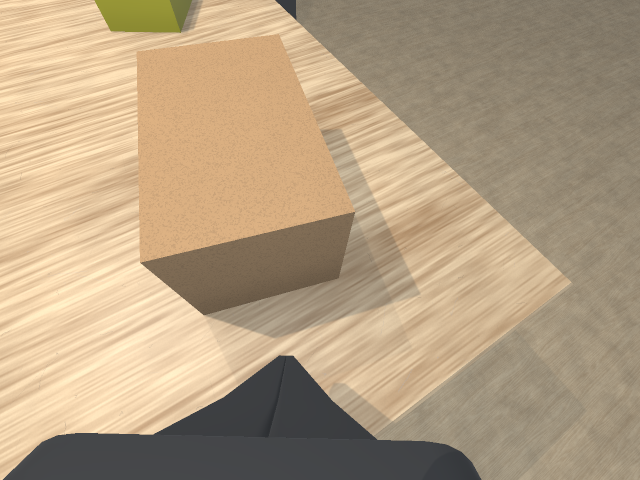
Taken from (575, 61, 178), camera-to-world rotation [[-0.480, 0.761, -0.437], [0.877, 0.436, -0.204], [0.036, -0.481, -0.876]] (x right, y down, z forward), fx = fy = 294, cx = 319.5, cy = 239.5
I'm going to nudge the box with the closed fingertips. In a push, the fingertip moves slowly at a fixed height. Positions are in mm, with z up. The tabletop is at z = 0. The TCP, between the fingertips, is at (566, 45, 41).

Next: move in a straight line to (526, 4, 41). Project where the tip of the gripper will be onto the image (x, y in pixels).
(259, 247)

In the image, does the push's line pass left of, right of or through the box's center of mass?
Through it

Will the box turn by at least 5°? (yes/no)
no

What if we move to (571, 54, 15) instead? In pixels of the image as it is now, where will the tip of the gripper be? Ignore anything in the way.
(300, 387)

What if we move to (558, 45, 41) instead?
(295, 344)
